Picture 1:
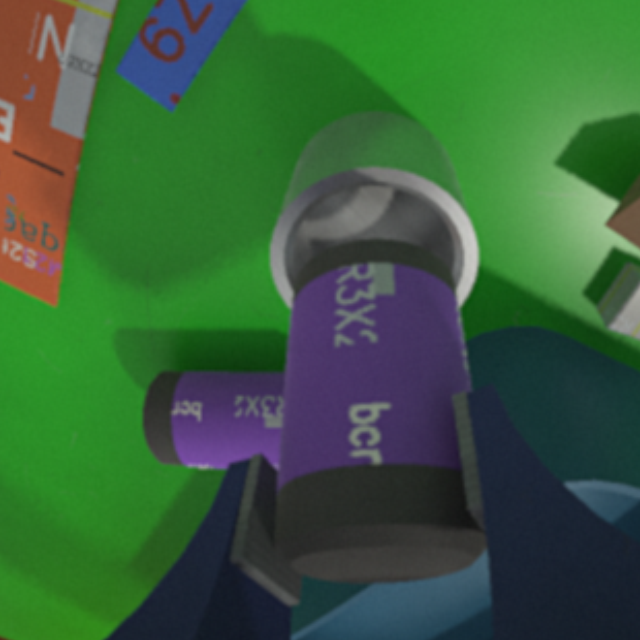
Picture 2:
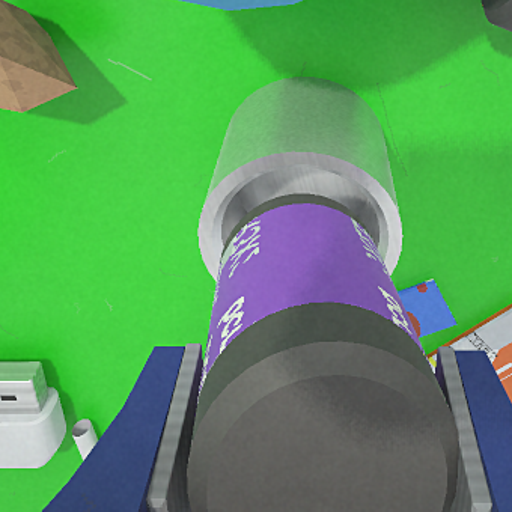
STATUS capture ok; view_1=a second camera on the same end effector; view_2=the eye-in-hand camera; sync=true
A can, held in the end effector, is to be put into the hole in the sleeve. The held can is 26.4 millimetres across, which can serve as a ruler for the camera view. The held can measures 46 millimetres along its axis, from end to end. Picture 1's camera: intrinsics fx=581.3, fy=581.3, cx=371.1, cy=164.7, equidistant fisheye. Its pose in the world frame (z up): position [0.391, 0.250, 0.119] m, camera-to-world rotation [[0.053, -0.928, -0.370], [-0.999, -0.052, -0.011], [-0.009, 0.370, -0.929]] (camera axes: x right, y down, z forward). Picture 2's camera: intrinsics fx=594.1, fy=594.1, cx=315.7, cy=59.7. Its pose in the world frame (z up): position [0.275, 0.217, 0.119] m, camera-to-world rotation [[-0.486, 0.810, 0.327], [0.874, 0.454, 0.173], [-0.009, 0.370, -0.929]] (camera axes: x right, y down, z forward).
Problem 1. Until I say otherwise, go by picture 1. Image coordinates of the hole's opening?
(374, 264)

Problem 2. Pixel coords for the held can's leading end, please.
(374, 285)

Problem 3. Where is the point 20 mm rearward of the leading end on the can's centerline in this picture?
(377, 390)

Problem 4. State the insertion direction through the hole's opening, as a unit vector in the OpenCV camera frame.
[0.01, -0.37, 0.93]

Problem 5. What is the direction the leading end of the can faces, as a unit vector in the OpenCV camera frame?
[-0.02, -0.62, 0.79]

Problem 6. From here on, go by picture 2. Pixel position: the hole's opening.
(300, 240)

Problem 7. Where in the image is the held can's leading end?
(298, 265)

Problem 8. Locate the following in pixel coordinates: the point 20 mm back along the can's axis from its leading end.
(307, 331)

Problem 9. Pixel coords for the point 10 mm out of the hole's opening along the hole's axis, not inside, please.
(298, 280)

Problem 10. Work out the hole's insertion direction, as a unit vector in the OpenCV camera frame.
[0.01, -0.37, 0.93]

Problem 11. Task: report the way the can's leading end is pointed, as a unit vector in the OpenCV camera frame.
[-0.09, -0.11, 0.99]

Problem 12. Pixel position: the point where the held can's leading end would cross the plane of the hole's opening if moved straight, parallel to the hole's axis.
(300, 239)

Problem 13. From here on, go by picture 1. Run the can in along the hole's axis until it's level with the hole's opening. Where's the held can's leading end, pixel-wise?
(374, 265)

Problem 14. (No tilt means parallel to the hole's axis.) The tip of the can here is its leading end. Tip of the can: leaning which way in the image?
Left

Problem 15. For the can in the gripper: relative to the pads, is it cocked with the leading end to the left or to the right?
Right

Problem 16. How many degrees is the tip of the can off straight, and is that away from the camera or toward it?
16.5°, toward the camera

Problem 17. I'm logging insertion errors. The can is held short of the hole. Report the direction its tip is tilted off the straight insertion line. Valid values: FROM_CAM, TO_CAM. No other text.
TO_CAM

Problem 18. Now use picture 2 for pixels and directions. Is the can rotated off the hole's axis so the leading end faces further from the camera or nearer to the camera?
Further
